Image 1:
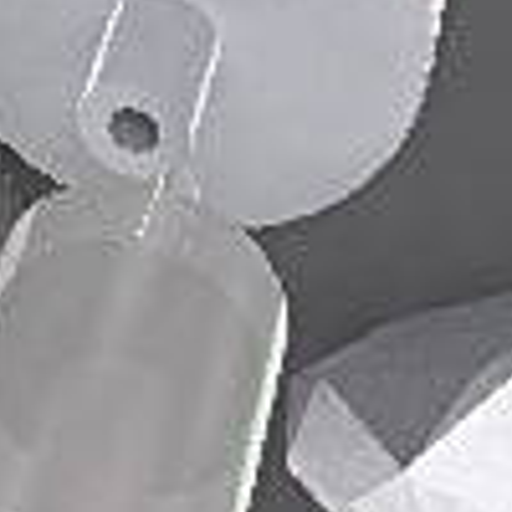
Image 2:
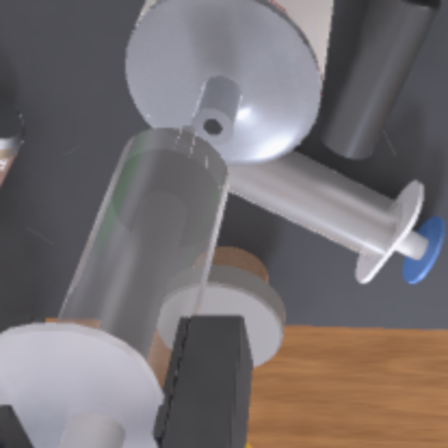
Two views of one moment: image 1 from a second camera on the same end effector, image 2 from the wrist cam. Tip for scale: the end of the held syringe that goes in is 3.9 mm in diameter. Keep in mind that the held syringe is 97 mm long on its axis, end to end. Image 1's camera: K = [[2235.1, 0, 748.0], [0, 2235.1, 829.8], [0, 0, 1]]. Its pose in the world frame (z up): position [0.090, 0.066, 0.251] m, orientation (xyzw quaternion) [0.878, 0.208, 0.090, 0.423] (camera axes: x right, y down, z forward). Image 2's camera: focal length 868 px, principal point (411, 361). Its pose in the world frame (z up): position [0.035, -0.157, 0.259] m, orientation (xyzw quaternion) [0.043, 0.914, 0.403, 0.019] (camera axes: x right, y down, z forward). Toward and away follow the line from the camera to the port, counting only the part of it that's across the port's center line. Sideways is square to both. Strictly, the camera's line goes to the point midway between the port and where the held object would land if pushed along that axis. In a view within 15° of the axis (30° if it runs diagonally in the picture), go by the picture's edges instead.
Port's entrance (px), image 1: (134, 130)
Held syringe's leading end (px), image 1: (181, 181)
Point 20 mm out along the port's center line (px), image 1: (85, 282)
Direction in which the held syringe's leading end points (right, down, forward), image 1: [0.02, -0.78, 0.63]
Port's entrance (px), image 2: (212, 127)
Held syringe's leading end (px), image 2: (188, 131)
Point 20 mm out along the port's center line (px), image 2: (197, 181)
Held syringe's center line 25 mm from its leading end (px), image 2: (166, 201)
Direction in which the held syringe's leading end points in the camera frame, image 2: [0.00, -0.74, 0.67]
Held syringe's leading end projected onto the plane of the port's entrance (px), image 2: (190, 124)
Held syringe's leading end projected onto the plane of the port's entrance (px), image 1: (186, 162)
